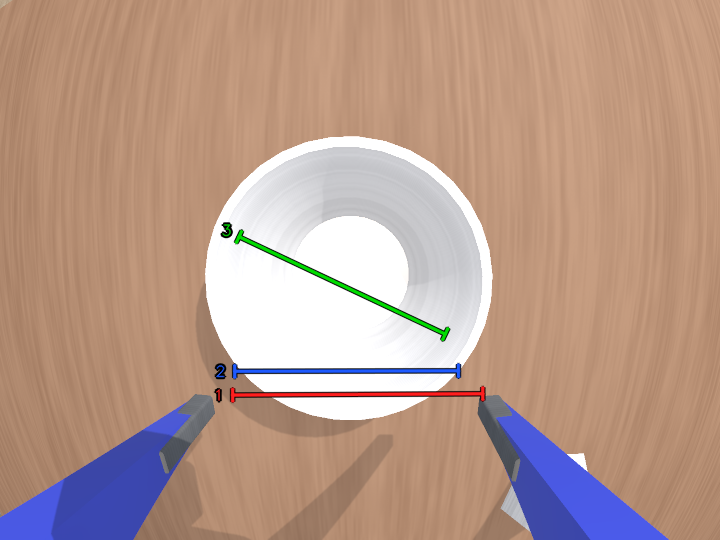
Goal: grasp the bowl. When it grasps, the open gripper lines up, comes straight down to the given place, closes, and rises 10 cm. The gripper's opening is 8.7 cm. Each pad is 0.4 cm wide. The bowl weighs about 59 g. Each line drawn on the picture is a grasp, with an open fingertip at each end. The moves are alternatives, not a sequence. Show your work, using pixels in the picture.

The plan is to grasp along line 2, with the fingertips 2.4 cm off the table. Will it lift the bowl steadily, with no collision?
Open fingertips: [234, 371] and [458, 370]
Way in: clear.
The fingers overlap it by 0.9 cm from their tips.
They meet a corner or a slope.
That's too steep for friction to hold.
Answer: No

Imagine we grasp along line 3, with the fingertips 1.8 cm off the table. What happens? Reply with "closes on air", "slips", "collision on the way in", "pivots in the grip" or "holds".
Open fingertips: [239, 236] and [445, 334]
Way in: a finger hits the bowl at [219, 246].
Answer: collision on the way in
